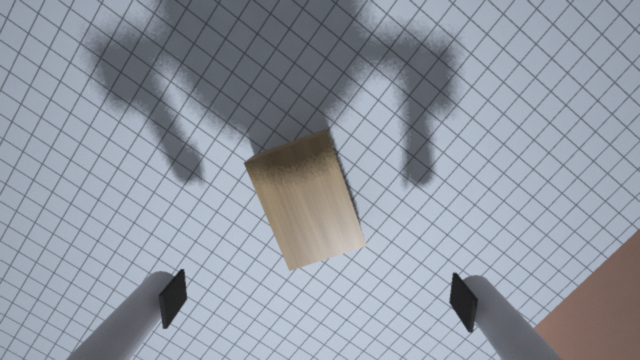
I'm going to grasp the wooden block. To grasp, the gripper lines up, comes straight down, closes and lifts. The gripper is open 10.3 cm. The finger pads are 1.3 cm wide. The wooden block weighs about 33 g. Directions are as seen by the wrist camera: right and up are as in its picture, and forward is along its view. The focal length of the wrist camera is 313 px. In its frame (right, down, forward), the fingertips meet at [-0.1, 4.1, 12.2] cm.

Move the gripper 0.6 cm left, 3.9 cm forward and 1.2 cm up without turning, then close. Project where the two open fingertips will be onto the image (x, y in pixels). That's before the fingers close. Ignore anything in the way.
[206, 235] and [406, 237]

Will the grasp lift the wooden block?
Yes

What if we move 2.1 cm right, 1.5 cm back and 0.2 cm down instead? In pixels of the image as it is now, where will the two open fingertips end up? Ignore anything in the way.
[229, 304] and [530, 307]

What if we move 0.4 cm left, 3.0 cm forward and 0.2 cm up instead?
[203, 260] and [416, 263]

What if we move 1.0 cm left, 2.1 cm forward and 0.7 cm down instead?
[183, 283] and [408, 286]
